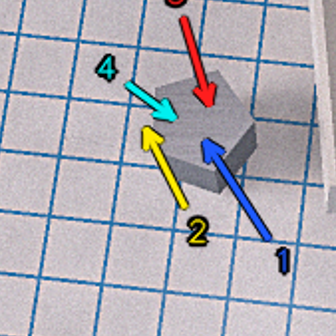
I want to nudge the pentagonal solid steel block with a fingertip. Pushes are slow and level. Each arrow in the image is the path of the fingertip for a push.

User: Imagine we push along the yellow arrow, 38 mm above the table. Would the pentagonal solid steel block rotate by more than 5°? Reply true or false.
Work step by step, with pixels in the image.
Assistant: The push goes from (184, 206) to (146, 129).
In the image, it goes mostly up.
The center of mass is at (202, 133). Projected to the push's height, it's at (199, 123).
The push's line passes left of the center of mass.
Pushing up, left of the center of mass, turns it clockwise.
Answer: true
